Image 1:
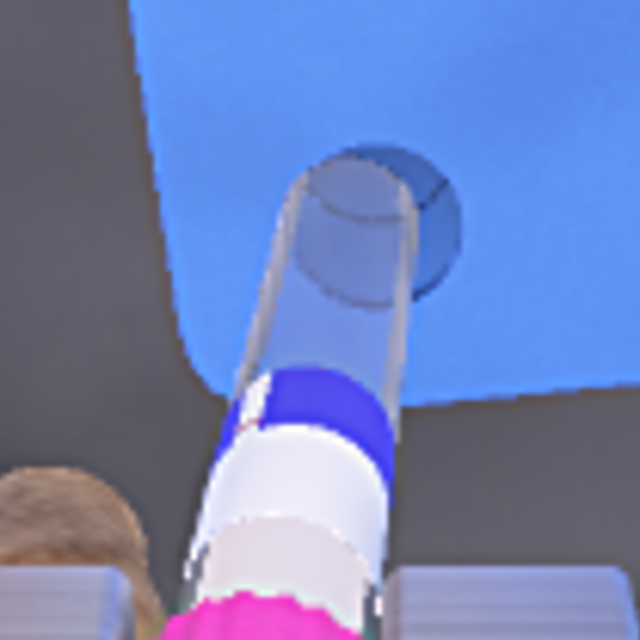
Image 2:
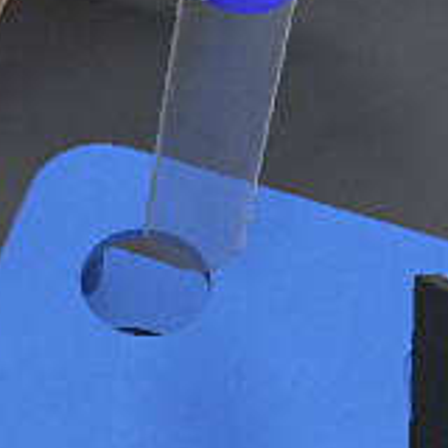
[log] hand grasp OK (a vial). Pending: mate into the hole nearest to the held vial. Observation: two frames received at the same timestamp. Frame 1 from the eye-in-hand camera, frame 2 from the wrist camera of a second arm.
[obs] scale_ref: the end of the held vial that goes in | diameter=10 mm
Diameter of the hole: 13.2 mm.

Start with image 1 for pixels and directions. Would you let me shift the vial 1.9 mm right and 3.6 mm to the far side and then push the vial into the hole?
No. Tilt the vial's tail end 3° right, pivoting on its leading end. Then make that move, and guide it straight in.
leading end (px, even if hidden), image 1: [350, 220]
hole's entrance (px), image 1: [375, 228]
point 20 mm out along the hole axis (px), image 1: [376, 332]
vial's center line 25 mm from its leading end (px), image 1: [324, 360]
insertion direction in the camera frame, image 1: [0.00, -0.49, 0.87]
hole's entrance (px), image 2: [145, 281]
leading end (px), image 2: [193, 236]
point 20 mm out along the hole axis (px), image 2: [162, 163]
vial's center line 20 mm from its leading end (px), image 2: [218, 102]
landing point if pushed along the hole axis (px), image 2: [186, 281]
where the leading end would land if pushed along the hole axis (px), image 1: [351, 182]

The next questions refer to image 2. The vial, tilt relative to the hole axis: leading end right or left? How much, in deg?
1° left
